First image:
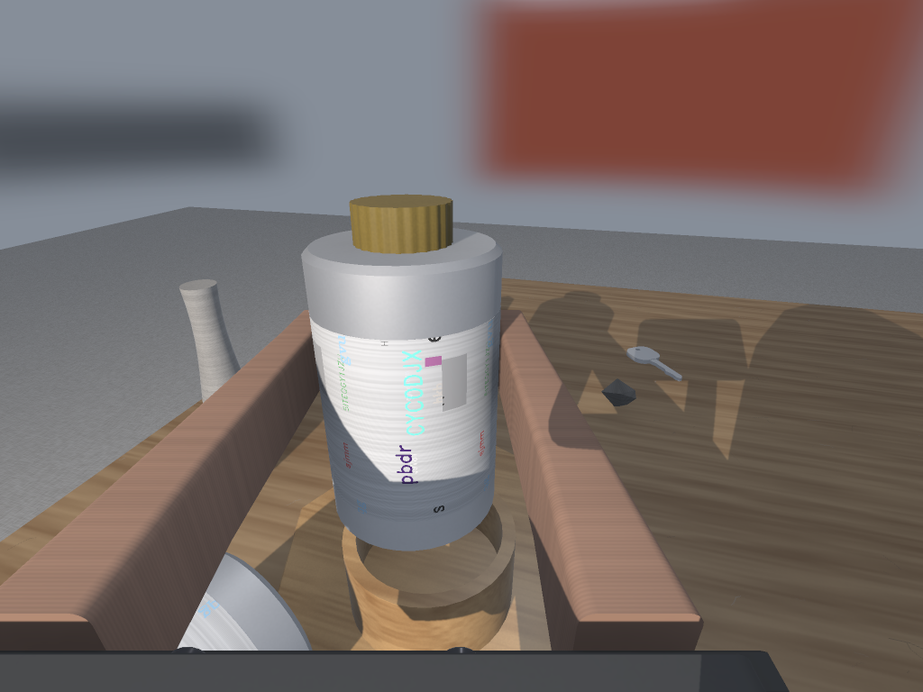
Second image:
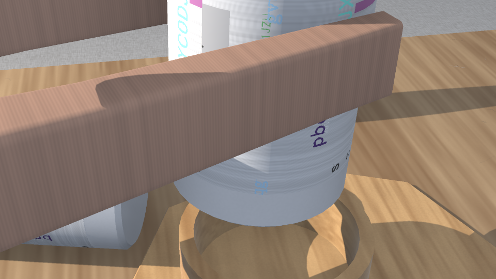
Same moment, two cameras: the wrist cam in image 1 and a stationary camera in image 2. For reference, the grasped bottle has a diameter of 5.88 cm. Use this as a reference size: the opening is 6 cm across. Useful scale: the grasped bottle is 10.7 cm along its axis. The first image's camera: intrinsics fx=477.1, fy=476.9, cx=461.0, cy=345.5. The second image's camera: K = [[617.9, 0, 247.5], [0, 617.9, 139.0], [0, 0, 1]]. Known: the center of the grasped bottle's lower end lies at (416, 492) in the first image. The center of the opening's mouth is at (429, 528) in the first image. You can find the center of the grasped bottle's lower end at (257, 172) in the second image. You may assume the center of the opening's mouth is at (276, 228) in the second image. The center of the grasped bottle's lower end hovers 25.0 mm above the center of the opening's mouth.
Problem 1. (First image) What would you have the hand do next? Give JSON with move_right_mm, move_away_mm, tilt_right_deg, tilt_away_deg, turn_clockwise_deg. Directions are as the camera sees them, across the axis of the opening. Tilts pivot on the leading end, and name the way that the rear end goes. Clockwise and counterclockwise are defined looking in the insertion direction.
{"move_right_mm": 4.7, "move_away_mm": 5.8, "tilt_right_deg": 0, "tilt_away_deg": -2, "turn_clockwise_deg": 0}
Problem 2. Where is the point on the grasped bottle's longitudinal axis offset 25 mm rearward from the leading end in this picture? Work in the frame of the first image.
(413, 437)
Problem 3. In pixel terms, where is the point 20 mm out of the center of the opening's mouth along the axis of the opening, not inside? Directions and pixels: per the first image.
(428, 491)
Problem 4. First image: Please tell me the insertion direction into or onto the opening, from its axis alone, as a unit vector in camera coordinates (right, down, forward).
[0.00, 0.90, 0.44]
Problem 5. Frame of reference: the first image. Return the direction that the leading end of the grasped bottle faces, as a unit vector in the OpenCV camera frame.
[0.00, 0.91, 0.41]
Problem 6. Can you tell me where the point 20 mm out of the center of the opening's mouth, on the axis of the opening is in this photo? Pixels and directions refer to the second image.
(279, 185)
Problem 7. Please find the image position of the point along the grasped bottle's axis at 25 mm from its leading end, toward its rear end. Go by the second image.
(262, 109)
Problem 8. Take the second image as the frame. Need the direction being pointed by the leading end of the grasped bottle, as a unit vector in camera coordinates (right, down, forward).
[-0.05, 0.83, 0.56]
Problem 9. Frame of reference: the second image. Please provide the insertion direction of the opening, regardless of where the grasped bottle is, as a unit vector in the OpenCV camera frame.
[-0.02, 0.82, 0.57]
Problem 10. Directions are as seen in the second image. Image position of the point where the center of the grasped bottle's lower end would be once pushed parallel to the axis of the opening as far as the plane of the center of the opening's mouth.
(255, 227)
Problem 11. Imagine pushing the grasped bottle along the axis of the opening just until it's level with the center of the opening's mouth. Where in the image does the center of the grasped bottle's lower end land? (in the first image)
(418, 540)
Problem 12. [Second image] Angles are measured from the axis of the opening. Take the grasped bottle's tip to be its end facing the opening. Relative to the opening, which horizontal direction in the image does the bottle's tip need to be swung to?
Right
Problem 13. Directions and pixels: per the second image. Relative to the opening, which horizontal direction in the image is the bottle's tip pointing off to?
Left
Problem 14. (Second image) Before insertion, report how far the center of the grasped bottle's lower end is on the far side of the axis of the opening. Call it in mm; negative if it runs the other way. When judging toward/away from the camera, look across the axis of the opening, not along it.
+0.2
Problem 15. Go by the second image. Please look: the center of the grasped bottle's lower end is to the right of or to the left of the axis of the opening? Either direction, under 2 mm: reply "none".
Left
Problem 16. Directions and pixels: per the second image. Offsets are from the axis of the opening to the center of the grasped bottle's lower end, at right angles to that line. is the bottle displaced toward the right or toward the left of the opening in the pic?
toward the left
